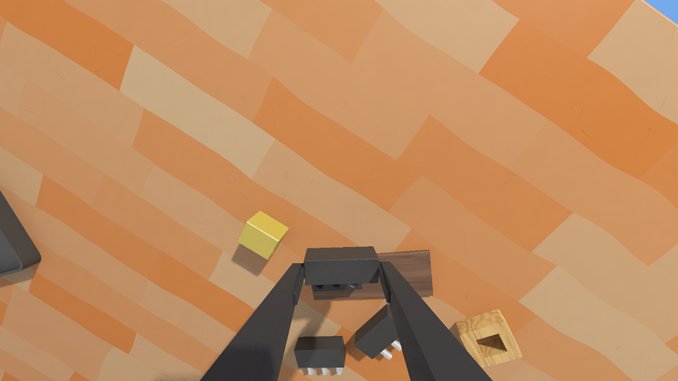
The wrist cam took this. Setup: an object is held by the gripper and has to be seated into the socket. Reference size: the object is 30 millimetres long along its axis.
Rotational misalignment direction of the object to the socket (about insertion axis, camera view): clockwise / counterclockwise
clockwise
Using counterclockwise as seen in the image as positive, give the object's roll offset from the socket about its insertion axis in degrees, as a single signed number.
-7
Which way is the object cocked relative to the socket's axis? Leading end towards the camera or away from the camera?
Away
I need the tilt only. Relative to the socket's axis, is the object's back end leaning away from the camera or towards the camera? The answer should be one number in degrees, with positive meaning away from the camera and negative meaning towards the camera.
-10
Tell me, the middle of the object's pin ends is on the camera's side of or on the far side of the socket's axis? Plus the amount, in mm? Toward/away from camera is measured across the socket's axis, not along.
Camera's side, 31.6 mm
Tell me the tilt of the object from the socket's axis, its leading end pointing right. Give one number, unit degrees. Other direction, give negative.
-8
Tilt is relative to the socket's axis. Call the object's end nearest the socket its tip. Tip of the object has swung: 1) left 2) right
1
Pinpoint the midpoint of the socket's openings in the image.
(336, 284)
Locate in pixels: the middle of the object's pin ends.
(339, 250)
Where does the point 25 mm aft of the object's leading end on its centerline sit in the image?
(341, 268)
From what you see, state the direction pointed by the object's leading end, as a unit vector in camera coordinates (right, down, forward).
[-0.03, -0.14, 0.99]
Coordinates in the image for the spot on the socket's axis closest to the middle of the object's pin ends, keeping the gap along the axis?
(333, 294)
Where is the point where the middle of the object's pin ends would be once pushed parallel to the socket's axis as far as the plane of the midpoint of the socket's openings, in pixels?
(342, 242)
